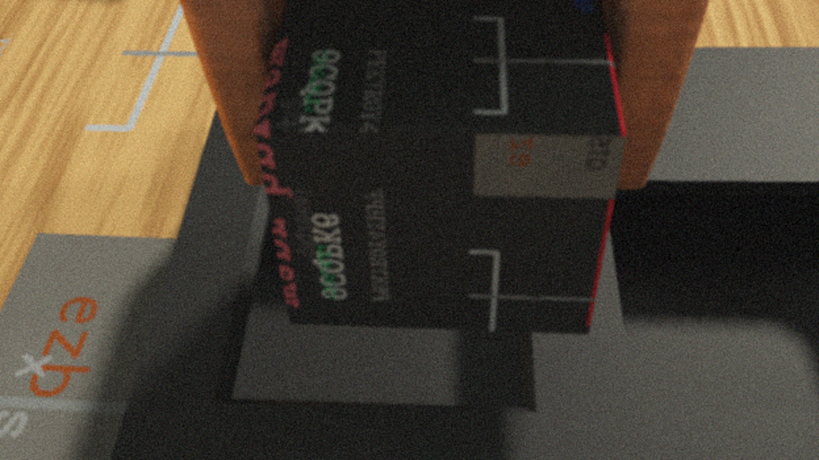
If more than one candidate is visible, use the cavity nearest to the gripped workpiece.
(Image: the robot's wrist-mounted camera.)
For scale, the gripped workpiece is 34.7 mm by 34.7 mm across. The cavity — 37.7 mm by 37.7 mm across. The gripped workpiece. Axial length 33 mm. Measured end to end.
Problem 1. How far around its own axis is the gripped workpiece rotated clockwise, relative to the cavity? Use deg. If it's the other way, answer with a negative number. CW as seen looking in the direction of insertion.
0
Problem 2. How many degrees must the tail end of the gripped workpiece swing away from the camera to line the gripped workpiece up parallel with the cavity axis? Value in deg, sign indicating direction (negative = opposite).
0
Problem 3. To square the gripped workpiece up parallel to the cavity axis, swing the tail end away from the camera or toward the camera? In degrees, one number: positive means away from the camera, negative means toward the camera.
0
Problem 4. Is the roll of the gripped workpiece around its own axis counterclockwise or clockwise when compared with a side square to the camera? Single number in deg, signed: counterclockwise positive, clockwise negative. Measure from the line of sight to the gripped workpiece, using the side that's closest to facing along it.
-1
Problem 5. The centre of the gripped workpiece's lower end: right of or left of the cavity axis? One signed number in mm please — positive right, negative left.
8.4
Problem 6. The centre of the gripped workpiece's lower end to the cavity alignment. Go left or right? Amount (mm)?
left, 8.4 mm
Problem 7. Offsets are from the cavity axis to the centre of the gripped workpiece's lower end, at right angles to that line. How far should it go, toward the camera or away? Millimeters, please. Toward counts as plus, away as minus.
-1.4 mm
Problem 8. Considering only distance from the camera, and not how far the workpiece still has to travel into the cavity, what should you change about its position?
Move it farther from the camera
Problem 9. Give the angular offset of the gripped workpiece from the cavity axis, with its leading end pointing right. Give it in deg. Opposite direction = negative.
-1
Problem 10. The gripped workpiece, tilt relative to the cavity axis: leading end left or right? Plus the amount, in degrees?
left, 1°
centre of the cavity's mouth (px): (382, 276)
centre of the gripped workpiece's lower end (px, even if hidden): (440, 218)
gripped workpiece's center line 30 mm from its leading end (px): (441, 36)
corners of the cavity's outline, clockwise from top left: (272, 178), (512, 180), (523, 401), (226, 392)
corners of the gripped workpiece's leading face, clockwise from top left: (327, 127), (561, 132), (583, 333), (295, 323)
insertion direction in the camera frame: [0.06, 0.74, 0.67]
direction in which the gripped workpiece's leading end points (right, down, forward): [0.04, 0.74, 0.67]
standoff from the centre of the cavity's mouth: 13.2 mm
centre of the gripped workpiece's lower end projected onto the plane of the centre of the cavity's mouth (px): (442, 281)
